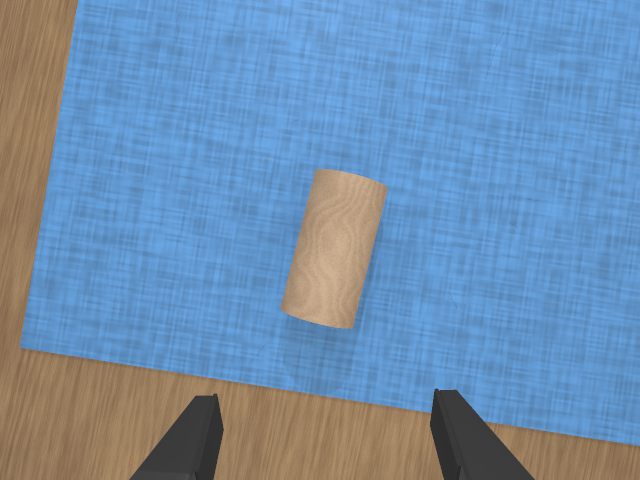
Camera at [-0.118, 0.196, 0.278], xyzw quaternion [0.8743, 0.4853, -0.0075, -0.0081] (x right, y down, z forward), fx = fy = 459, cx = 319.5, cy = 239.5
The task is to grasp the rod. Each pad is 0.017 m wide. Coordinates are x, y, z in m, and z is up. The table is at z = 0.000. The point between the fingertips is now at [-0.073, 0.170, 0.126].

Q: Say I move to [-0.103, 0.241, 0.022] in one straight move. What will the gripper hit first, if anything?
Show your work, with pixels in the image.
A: Path of the gripper's tip: [326, 409] to [405, 229]
Height above the table: 0.126 m to 0.022 m
After 0.101 m, a finger hits the rod at [325, 271].
Answer: The rod

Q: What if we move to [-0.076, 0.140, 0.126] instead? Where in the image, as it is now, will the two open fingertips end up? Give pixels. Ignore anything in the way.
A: [138, 453] and [350, 449]

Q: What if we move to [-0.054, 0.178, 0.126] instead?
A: [275, 448] and [487, 443]

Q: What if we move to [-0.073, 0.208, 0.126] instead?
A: [319, 350] and [530, 345]
